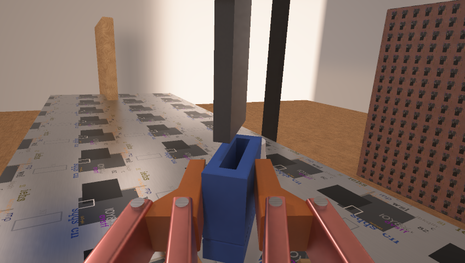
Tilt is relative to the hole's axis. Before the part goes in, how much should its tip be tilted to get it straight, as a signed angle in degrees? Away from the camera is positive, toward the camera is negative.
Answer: +2°
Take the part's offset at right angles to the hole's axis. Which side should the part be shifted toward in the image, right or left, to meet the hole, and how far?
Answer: Right, 2 mm
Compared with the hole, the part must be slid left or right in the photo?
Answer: Right
